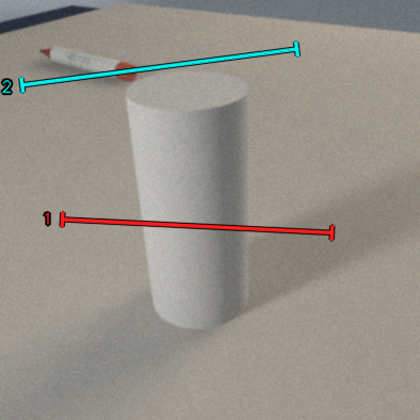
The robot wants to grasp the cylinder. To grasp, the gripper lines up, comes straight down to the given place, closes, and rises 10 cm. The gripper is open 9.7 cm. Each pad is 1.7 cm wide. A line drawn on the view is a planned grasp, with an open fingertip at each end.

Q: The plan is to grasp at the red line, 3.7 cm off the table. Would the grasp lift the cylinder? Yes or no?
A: Yes
